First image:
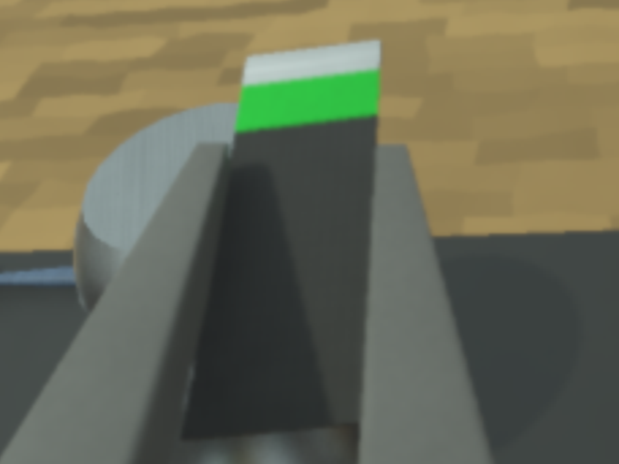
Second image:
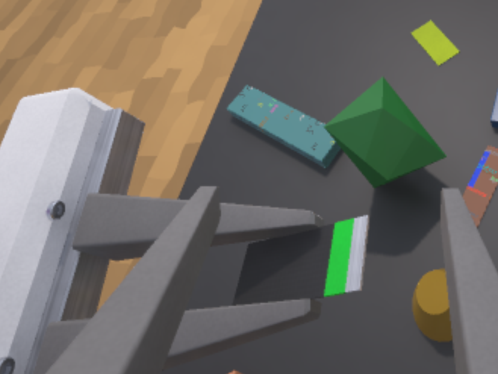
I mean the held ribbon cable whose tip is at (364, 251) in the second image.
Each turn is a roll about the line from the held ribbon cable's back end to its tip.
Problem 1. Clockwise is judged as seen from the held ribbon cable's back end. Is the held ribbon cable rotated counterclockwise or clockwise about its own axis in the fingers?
Counterclockwise
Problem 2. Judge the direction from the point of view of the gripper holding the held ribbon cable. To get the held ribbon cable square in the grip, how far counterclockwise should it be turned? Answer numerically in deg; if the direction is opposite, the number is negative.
-12
